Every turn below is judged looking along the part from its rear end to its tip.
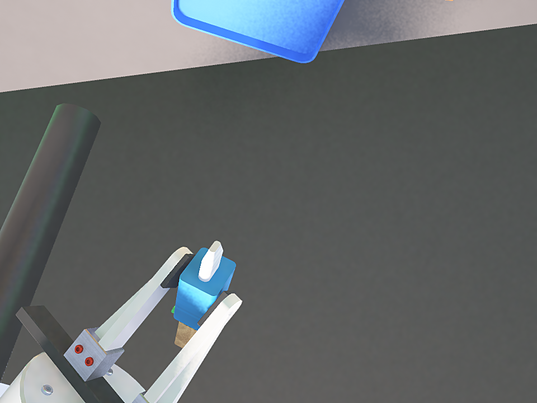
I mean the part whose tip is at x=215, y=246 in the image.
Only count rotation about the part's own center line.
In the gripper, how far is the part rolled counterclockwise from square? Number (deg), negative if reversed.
-18
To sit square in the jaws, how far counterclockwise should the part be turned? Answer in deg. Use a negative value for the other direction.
18
